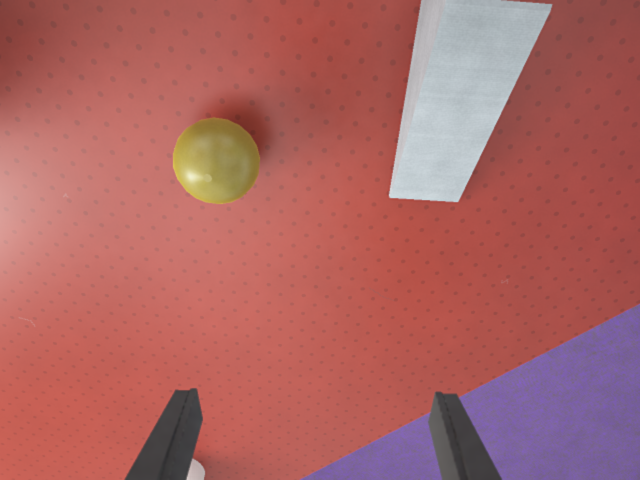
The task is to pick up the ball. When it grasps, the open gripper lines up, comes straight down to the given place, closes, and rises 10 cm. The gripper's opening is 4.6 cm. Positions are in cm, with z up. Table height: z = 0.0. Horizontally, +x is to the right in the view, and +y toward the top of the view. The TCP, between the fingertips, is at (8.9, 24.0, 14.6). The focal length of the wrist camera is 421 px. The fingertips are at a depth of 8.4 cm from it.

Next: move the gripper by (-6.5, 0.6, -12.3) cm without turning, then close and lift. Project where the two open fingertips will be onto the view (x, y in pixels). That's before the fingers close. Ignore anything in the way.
(120, 159) and (224, 161)

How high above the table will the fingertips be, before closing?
2.3 cm

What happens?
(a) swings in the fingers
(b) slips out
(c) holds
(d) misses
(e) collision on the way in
e
